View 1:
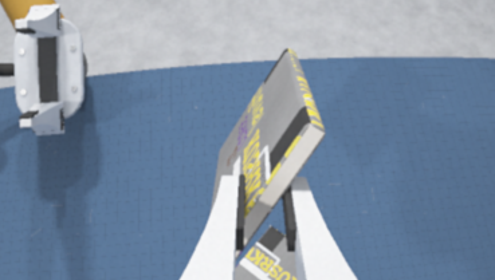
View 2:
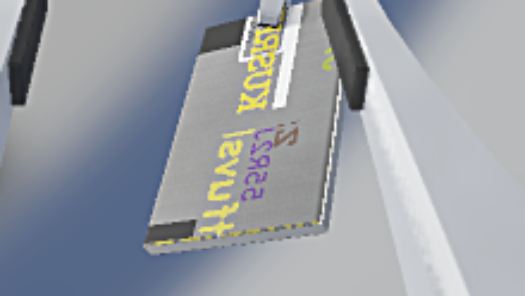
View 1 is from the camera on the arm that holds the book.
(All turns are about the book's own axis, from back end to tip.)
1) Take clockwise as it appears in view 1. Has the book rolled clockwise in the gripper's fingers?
Yes
